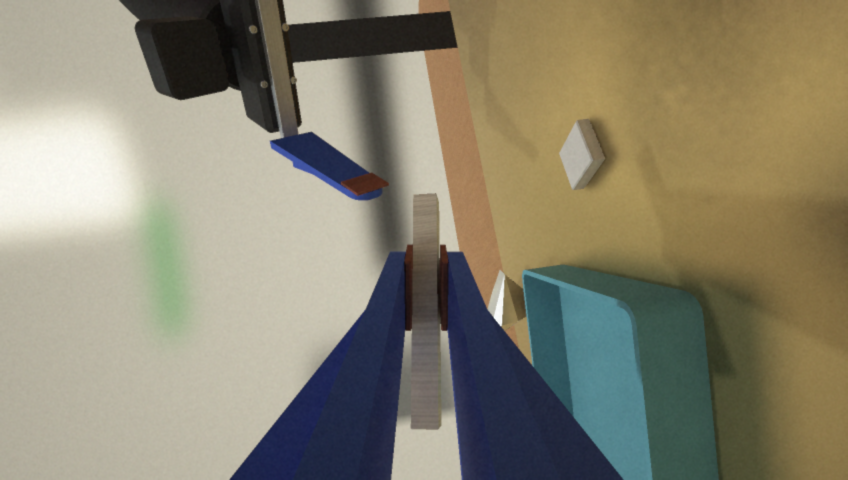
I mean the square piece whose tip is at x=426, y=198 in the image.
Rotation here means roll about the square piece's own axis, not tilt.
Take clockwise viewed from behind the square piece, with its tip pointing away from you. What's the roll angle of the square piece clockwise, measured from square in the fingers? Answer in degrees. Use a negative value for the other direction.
-8
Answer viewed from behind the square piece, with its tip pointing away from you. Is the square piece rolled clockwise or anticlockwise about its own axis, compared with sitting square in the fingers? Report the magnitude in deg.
8° anticlockwise
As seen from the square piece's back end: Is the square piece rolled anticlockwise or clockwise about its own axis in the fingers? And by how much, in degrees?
8° anticlockwise
